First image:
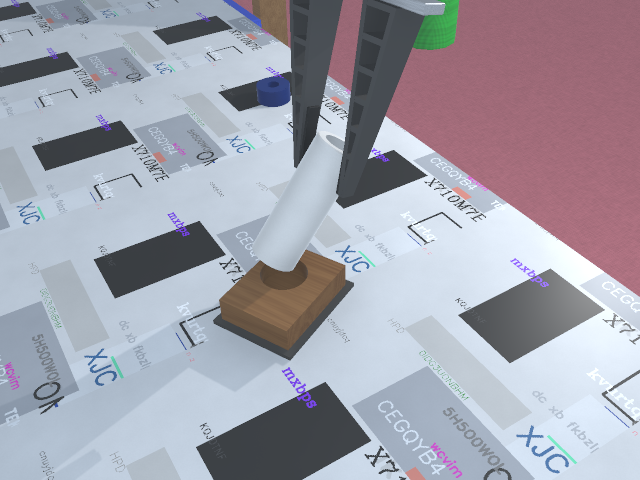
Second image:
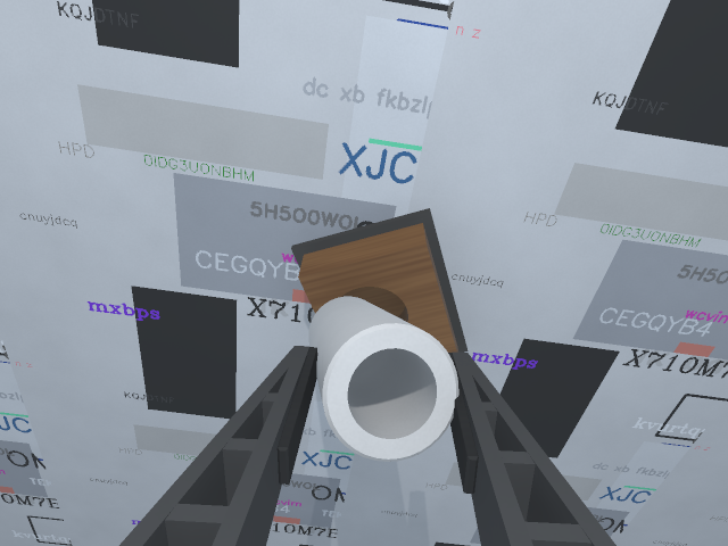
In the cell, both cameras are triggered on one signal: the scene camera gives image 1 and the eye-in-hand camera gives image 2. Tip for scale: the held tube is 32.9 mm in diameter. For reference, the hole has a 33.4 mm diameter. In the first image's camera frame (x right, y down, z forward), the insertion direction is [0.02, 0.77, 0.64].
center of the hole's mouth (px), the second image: [370, 318]
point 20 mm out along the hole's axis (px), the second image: [369, 348]
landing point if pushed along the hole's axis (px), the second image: [348, 320]

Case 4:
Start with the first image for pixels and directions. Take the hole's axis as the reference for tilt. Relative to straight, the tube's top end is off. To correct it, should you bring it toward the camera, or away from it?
toward

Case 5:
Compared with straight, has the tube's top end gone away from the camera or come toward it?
Away
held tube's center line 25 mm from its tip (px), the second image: [355, 345]

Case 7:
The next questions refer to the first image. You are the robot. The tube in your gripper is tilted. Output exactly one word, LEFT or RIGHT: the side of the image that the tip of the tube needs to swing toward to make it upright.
RIGHT
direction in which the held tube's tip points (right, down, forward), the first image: [-0.49, 0.78, 0.38]
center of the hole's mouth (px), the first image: [284, 273]
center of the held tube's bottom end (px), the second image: [347, 335]
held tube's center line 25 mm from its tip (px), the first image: [290, 227]
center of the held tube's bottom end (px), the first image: [273, 256]
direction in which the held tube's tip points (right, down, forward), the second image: [-0.15, -0.02, 0.99]

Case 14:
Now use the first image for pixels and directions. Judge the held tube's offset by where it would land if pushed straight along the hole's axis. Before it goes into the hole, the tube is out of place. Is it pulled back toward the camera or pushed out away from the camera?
Pushed out

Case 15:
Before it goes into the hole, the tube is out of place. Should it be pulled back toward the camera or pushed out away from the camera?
Pulled back
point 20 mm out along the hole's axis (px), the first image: [282, 251]
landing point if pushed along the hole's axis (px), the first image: [274, 267]
